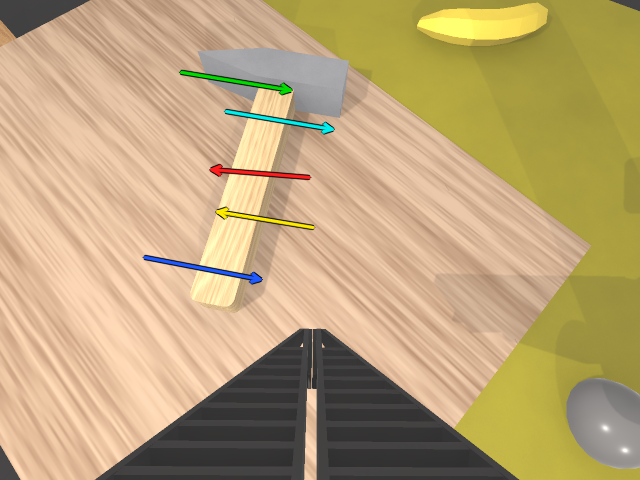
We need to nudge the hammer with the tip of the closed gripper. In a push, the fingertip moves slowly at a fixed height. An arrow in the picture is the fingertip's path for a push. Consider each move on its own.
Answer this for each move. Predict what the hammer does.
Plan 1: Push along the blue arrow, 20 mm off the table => It slides, and turns counterclockwise by about 15° (seen from above).
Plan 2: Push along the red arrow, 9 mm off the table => It slides, and turns clockwise by about 30° (seen from above).
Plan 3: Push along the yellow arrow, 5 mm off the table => It slides, and turns clockwise by about 20° (seen from above).
